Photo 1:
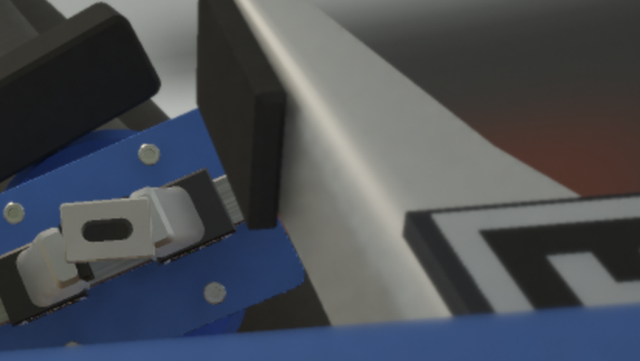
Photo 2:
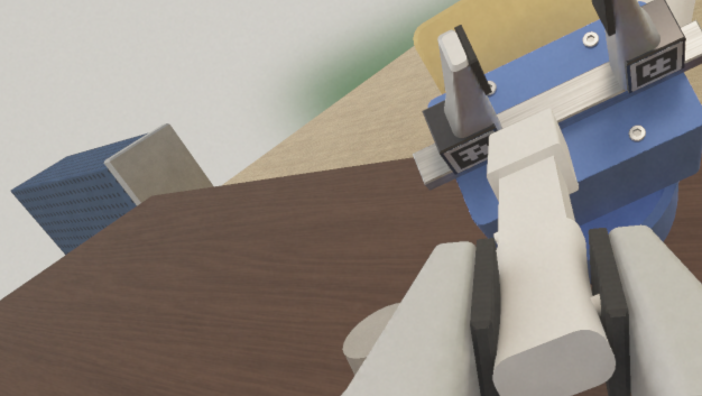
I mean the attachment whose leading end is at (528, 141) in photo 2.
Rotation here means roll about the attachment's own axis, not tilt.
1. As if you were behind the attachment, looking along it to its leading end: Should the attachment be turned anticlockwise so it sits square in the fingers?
no
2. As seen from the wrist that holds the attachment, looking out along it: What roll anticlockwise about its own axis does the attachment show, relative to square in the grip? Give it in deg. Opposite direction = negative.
+18.6
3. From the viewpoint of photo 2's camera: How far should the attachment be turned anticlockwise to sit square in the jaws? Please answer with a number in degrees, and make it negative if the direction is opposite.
-18.6
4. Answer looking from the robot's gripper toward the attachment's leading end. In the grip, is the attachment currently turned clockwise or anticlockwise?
anticlockwise
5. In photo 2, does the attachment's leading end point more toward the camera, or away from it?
away
